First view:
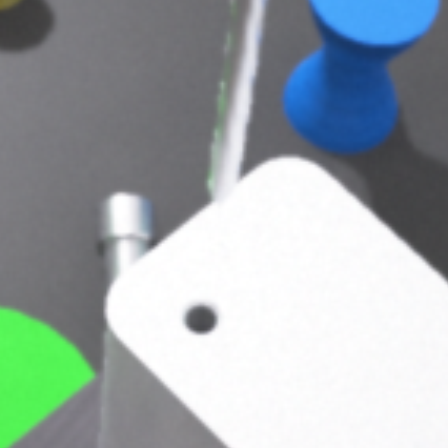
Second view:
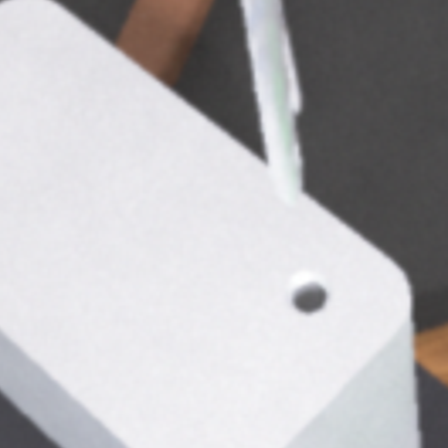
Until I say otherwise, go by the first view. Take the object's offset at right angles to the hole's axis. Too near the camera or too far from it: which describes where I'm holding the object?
Too far from it.
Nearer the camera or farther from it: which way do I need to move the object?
Nearer the camera.
